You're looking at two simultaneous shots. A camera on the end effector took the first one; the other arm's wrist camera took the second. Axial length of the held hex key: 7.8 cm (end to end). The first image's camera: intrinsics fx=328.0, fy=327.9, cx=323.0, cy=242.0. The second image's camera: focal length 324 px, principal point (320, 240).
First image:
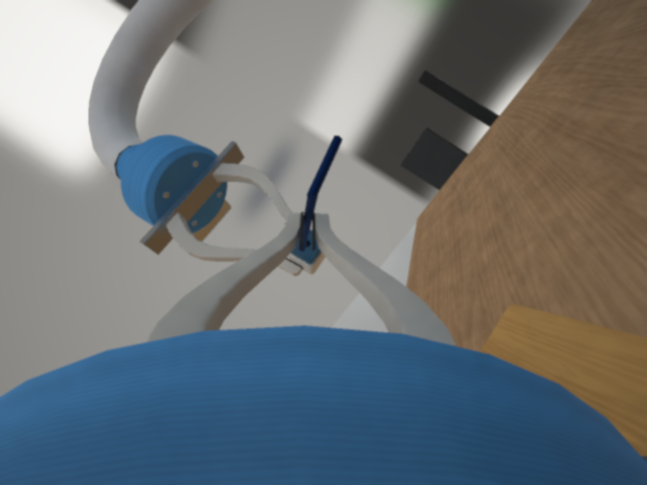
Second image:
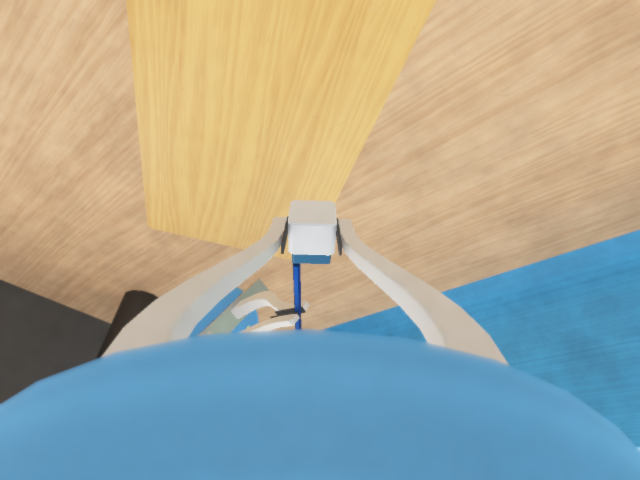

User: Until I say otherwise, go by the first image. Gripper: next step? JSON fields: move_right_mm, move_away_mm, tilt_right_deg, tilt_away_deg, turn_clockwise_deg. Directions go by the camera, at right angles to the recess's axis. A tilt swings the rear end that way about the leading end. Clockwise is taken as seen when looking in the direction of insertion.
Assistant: {"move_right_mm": 3.6, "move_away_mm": 7.1, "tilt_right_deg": -6, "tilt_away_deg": 6, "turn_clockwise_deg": 11}
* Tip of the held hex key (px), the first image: (301, 248)
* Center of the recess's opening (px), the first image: (306, 243)
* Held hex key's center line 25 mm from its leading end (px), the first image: (304, 235)
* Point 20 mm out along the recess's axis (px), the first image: (305, 230)
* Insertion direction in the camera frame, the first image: [0.01, 0.38, 0.93]
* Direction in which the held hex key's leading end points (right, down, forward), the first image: [-0.12, 0.30, 0.95]
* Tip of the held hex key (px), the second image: (296, 263)
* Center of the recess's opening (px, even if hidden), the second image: (311, 251)
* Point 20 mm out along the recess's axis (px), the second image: (310, 280)
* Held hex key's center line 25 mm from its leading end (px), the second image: (297, 291)
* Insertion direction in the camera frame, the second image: [0.04, -0.80, -0.60]
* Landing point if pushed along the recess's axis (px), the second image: (296, 248)
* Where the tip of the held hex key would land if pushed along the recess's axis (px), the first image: (303, 254)
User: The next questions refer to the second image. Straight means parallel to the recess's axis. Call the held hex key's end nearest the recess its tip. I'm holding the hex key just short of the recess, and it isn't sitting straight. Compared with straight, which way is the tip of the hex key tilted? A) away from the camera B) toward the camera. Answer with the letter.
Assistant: B
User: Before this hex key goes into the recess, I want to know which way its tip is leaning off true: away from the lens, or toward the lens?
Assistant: Toward the lens
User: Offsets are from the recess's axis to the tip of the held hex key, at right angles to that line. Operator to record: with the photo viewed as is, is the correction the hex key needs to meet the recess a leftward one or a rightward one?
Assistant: Rightward
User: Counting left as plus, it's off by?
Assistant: 7.6 mm
